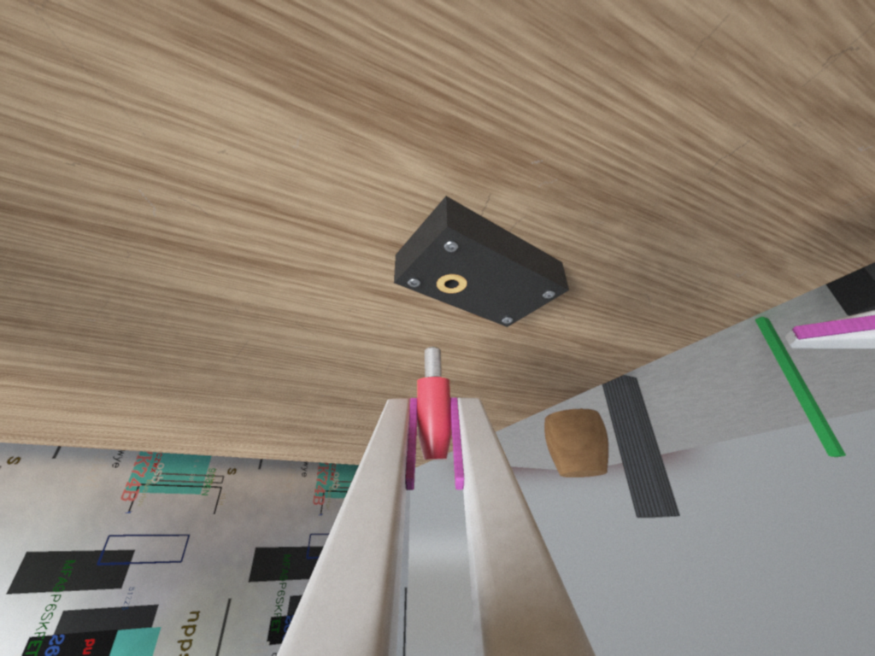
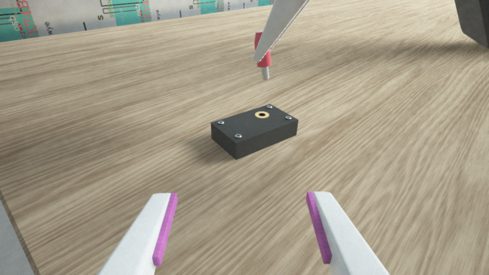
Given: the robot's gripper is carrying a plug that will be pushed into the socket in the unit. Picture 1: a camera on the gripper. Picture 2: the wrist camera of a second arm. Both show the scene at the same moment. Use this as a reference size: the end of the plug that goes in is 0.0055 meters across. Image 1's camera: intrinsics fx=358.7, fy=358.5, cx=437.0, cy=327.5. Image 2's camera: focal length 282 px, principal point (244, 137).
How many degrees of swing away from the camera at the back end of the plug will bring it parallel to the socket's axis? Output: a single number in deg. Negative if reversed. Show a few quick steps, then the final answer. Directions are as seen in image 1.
Tip at (432, 348)
30 mm back along its center line: (435, 442)
If it were straight, that would be at (433, 439)
The difference has a component of 4.0 px away from the camera
At about 0.8 px/mm, that's 4.0 / 0.8 = 5.0 mm
Its back end leans asin(5.0 / 30) = 10° that way, so its tip points towards the camera
Final answer: -10
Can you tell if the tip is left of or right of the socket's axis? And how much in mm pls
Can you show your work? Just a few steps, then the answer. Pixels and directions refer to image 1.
Tip at (432, 348), socket at (451, 284)
Gap along the axis ≈ 26.4 mm
Pushed straight in, it lands at (432, 285)
Its miss has a component of 19.3 px left
Scale that way ≈ 2.7 px/mm
Offset = 19.3 / 2.7 = 7.1 mm
Final answer: Left, 7.1 mm
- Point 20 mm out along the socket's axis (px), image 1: (453, 330)
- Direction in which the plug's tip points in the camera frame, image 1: [-0.03, -0.93, 0.35]
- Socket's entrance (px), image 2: (262, 114)
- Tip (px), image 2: (265, 79)
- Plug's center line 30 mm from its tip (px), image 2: (261, 38)
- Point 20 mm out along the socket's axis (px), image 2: (263, 90)
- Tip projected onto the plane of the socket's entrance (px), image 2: (263, 110)
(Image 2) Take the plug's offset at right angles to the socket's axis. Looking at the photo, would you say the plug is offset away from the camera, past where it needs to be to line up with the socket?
Yes
